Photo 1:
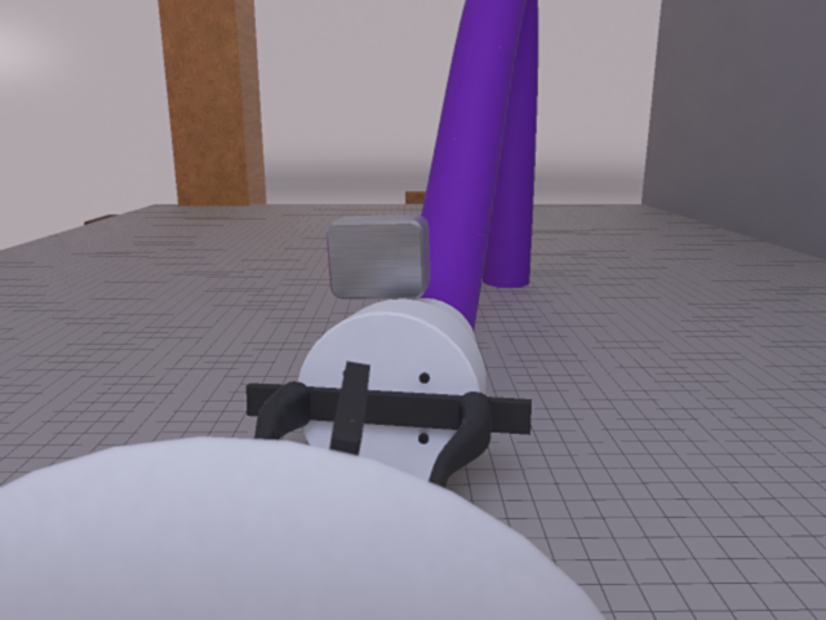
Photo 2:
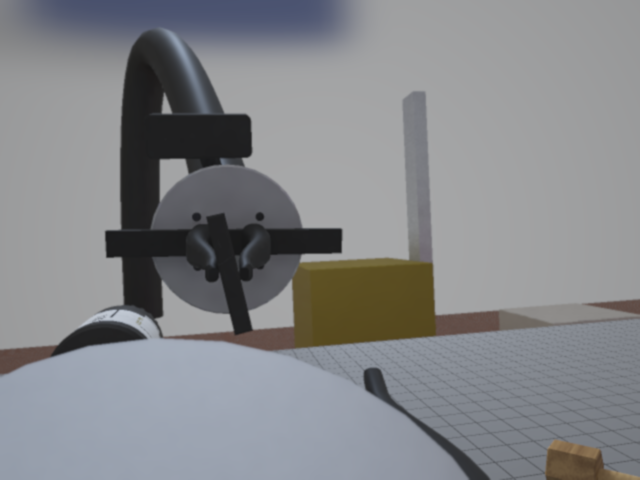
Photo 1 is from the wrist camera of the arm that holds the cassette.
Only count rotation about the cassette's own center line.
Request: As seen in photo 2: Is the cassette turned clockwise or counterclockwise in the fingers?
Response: counterclockwise
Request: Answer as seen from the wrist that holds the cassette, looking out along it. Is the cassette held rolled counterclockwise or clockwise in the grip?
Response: clockwise
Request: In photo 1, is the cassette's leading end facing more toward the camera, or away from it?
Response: away
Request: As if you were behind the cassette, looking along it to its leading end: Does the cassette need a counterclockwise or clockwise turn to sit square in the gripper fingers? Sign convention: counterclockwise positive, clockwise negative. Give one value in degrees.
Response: 12.7
